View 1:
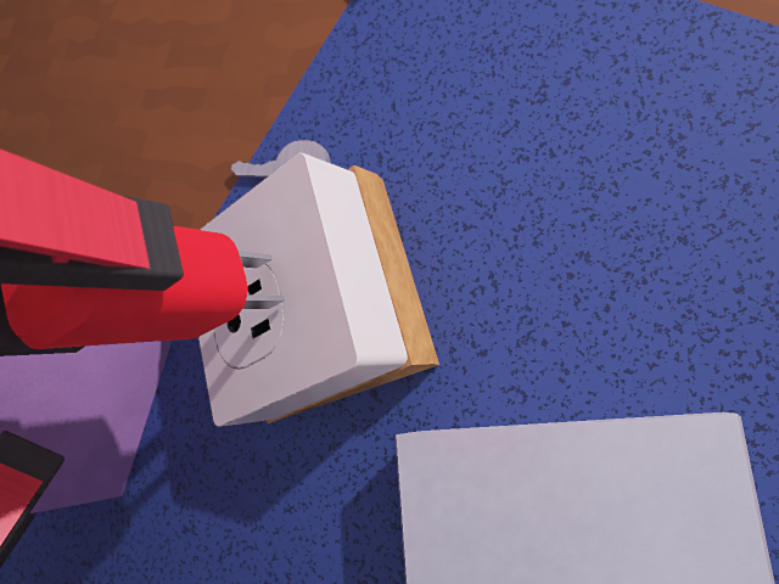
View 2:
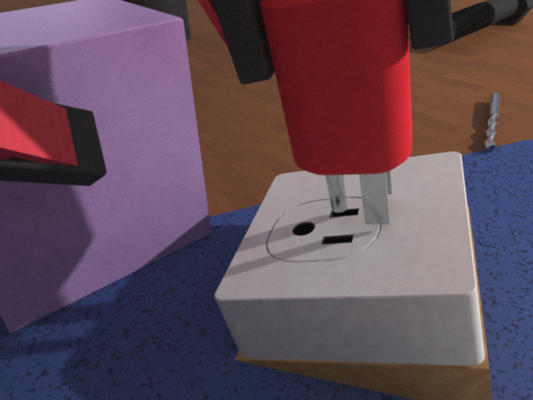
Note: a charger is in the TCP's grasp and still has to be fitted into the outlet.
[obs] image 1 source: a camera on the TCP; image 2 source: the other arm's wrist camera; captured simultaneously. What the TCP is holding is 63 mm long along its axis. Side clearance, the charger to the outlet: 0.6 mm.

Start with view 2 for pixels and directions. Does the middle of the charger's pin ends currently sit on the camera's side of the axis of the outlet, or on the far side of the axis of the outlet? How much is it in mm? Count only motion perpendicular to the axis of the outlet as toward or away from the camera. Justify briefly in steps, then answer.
View 2: tip at [360, 208], outlet at [323, 227]
View 1: tip at [258, 288], outlet at [245, 315]
Let g be the gap along the axis, d the offset away from view 2's camera, and s the offset to the right in view 2
s ≈ 11.3 mm
In view 2 it looks 2.3 mm out along the axis: 0.84 g + 0.55 d - 0.03 s = 2.3
In view 1 it looks -7.9 mm across the axis (down is positive): -0.77 d - 0.64 s = -7.9
Solving: g = 2.6 mm, d = 0.9 mm
Answer: 0.9 mm to the far side
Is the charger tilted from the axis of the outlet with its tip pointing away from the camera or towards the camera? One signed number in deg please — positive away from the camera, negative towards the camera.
+8
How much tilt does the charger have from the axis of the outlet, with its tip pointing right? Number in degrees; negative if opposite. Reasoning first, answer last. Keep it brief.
Tip at [360, 208]
50 mm back along its center line: [337, 31]
If it were straight, that would be at [317, 28]
The difference has a component of 16.8 px right
At about 4.57 px/mm, that's 16.8 / 4.57 = 3.7 mm
Its back end leans asin(3.7 / 50) = 4° that way, so its tip points left
Answer: -4
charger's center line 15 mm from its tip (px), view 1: [219, 287]
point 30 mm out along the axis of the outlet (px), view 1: [152, 309]
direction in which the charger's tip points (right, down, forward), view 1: [0.48, 0.02, 0.88]
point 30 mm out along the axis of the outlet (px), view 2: [295, 131]
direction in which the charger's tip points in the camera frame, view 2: [0.21, 0.78, 0.58]
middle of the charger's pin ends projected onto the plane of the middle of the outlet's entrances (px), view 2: [362, 215]
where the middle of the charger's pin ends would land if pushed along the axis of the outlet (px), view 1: [265, 289]
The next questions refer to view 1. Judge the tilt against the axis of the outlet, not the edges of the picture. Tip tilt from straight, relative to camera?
8° away from the camera.
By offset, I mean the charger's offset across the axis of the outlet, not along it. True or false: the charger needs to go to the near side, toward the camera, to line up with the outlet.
False
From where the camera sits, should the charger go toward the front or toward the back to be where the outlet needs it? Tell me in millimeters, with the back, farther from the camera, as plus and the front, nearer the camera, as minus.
+7.9 mm
